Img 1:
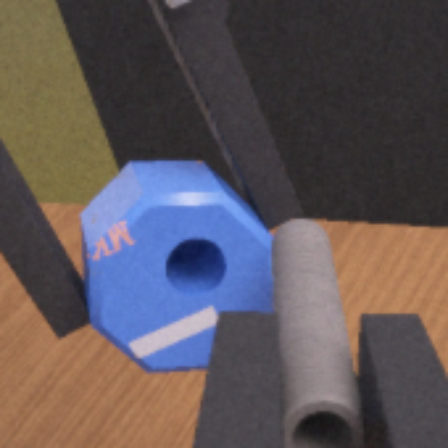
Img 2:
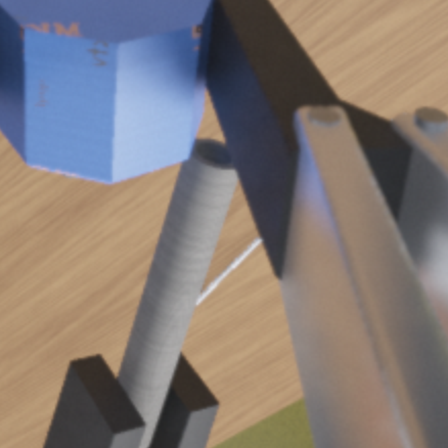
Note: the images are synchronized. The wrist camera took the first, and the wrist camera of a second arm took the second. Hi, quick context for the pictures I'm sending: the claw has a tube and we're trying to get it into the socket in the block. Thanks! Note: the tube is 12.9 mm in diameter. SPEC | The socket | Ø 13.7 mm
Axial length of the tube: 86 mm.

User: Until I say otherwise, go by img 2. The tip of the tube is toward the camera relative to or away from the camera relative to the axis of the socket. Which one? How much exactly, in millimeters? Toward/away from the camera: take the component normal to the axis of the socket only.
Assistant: Away, 7.8 mm
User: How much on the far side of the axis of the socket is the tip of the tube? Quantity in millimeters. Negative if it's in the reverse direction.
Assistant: 7.8
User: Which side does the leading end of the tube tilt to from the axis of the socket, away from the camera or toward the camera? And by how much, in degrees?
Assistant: Away, 6°
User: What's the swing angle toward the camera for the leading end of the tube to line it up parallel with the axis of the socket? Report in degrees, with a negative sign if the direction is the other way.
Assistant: 6
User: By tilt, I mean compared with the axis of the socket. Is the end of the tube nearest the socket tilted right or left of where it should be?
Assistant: right
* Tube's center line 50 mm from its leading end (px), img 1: (311, 338)
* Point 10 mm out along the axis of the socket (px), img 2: (115, 171)
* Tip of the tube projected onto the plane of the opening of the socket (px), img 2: (218, 123)
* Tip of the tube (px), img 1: (300, 247)
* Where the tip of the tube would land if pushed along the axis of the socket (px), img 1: (292, 236)
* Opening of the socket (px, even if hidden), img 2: (117, 133)
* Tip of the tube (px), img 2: (215, 153)
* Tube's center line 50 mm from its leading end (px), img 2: (160, 325)
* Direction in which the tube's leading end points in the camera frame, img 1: [-0.02, -0.43, 0.90]
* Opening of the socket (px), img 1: (195, 267)
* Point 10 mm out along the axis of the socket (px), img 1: (203, 282)
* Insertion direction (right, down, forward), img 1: [-0.22, -0.40, 0.89]
